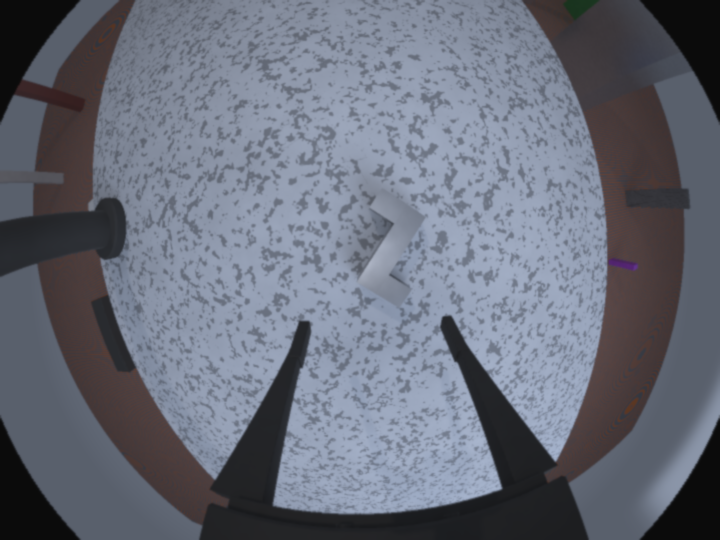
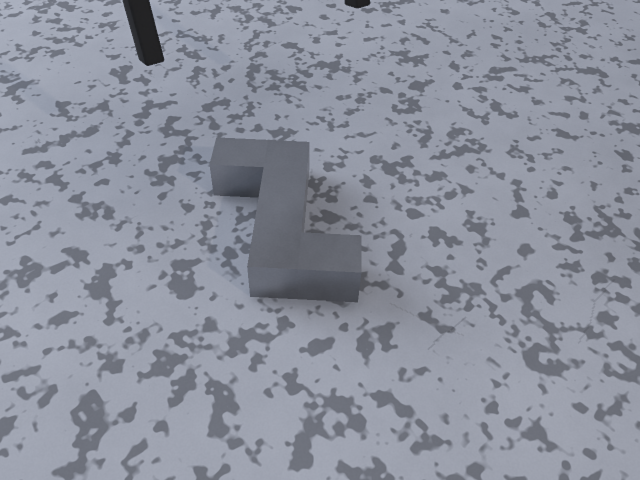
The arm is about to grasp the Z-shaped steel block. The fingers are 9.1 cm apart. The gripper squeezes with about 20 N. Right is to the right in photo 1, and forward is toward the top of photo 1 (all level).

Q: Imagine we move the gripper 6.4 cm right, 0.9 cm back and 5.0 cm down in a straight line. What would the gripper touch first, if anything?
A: Nothing
